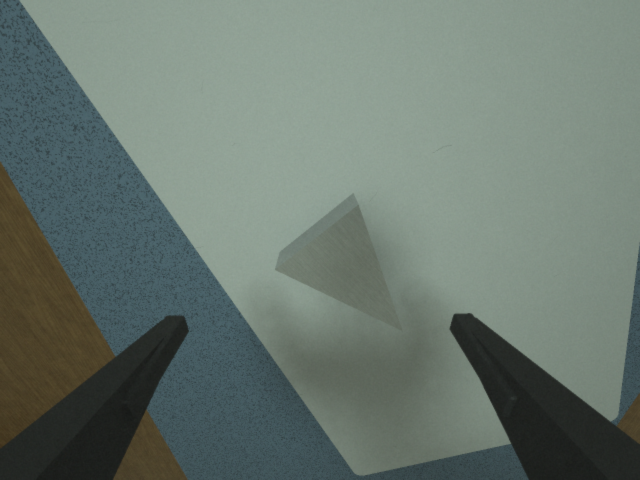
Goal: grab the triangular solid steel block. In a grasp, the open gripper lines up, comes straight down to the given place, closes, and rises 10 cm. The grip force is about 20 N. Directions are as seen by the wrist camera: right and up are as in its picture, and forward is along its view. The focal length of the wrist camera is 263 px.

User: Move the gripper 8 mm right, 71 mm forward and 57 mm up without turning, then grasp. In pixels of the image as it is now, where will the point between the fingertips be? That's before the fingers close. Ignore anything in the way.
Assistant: [332, 202]

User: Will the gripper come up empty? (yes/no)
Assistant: yes

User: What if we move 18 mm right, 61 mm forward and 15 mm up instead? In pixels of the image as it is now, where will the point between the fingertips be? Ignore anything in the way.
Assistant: [349, 267]

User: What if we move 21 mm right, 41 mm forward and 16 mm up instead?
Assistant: [358, 270]

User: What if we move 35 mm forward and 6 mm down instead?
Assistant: [319, 313]

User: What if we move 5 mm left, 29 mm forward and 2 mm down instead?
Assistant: [309, 307]

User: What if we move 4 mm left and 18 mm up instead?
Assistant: [308, 275]

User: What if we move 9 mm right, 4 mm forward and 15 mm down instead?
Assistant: [341, 356]

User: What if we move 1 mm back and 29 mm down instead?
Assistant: [319, 398]

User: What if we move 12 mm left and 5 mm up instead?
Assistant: [288, 308]
